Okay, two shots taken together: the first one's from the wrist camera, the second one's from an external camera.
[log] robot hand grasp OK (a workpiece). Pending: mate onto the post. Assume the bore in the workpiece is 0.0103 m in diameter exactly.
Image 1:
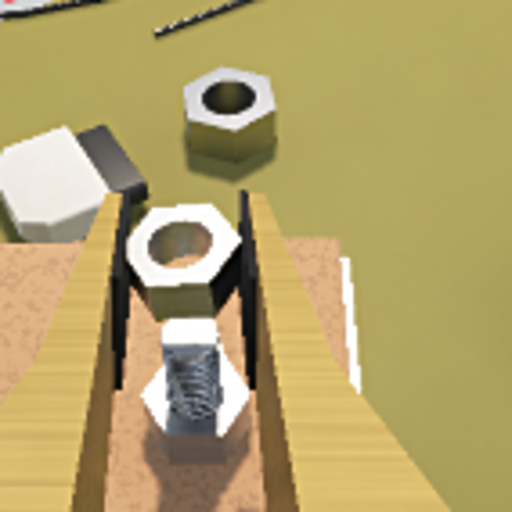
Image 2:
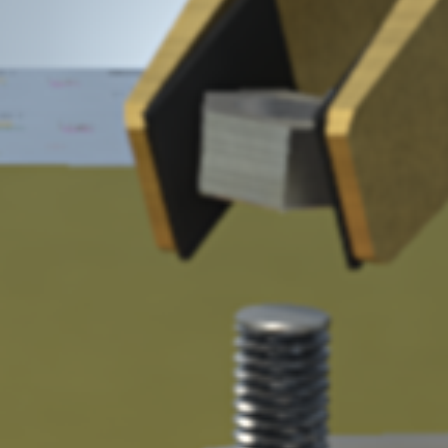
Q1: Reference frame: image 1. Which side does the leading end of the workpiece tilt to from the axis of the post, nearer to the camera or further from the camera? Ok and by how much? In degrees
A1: 0°
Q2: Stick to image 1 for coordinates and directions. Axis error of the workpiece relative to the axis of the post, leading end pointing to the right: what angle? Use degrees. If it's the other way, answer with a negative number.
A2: 4
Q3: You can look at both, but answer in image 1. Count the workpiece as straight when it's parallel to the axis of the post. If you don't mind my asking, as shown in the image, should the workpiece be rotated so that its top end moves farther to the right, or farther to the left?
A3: Its top end should move 4° farther to the right.
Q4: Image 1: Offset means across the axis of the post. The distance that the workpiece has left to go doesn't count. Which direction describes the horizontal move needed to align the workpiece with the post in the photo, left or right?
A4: Left
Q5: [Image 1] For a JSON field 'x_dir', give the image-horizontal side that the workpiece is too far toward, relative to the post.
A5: right
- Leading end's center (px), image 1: (188, 280)
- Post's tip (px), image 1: (189, 334)
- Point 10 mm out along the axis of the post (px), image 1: (185, 293)
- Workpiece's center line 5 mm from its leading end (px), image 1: (183, 259)
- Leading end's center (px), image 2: (278, 190)
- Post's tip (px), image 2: (283, 314)
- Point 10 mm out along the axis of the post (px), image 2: (284, 218)
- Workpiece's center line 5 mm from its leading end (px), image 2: (282, 142)
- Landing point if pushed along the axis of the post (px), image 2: (276, 314)
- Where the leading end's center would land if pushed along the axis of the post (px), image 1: (193, 333)
